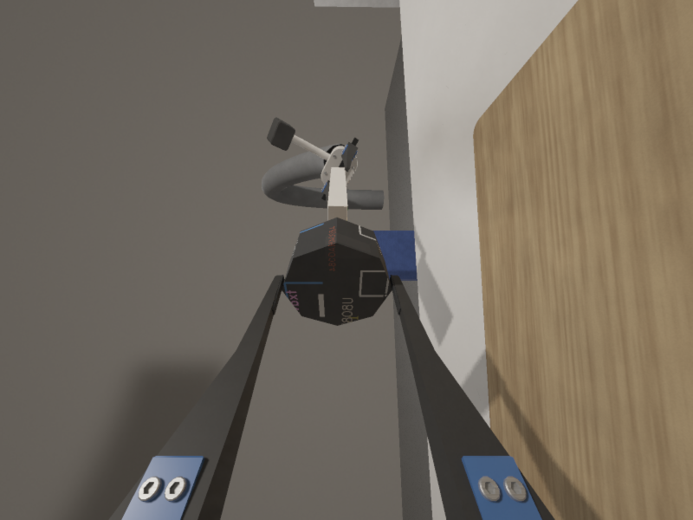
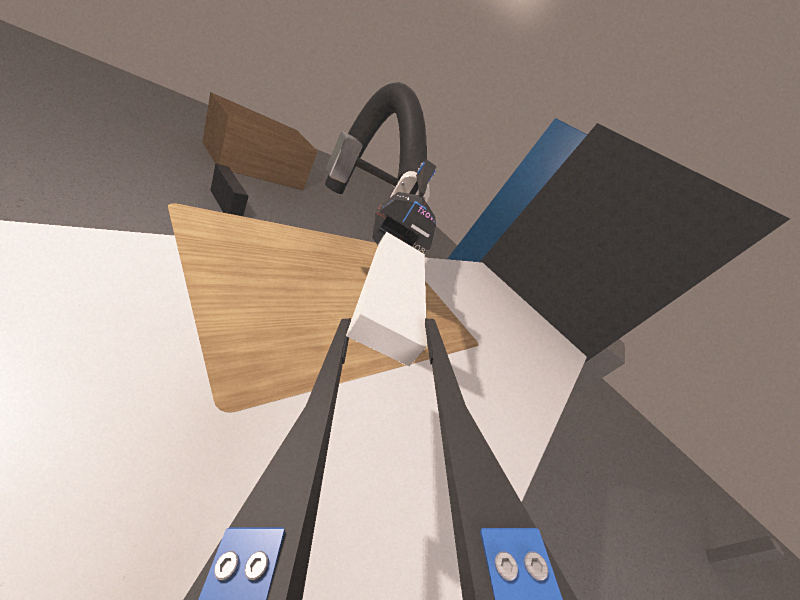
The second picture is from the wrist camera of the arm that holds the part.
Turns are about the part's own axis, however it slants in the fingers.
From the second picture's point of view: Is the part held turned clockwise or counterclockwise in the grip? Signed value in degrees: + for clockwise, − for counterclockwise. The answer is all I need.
30
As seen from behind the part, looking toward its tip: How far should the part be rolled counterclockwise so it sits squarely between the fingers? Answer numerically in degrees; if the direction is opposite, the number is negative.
30
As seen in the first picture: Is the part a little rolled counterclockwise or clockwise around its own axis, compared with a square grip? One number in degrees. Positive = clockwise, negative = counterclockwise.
-30
